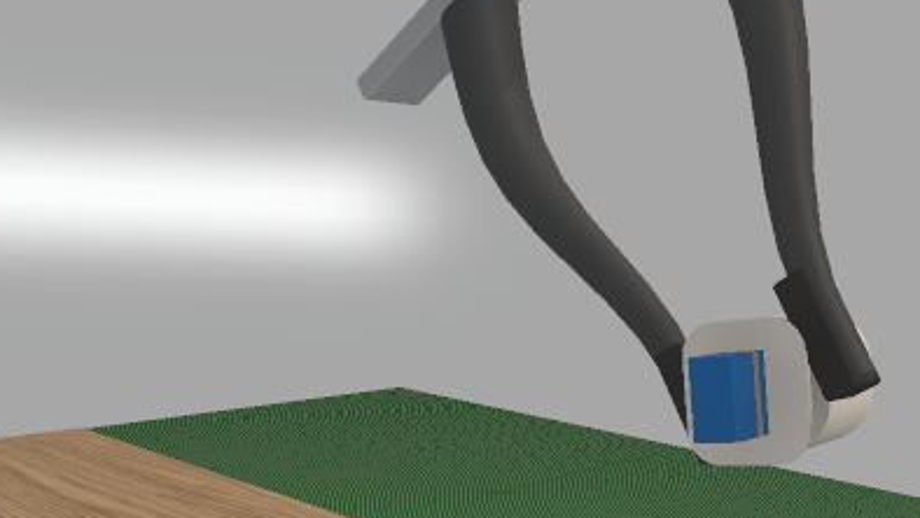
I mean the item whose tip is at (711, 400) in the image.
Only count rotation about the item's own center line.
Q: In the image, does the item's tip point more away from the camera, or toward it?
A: toward
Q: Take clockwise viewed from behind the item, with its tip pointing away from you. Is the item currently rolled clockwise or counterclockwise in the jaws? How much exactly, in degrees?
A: counterclockwise, 23°
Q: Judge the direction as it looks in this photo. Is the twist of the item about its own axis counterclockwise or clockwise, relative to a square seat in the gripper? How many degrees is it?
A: clockwise, 23°
